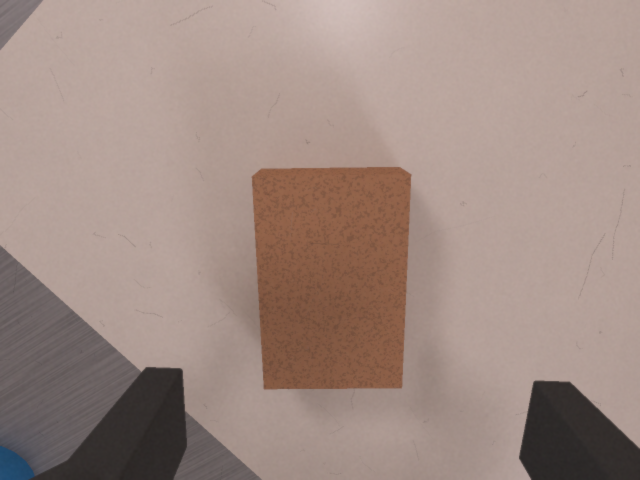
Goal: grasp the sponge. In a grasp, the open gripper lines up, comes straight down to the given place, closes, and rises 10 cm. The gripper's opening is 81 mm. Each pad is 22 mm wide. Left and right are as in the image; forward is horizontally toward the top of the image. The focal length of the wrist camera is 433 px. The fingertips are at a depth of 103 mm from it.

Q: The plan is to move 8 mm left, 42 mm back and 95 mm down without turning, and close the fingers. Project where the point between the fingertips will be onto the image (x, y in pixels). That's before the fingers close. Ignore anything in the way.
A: [321, 358]

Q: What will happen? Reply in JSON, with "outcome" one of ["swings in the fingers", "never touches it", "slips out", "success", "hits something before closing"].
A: {"outcome": "success"}

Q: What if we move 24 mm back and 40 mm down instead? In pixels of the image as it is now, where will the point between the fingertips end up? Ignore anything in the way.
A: [345, 396]
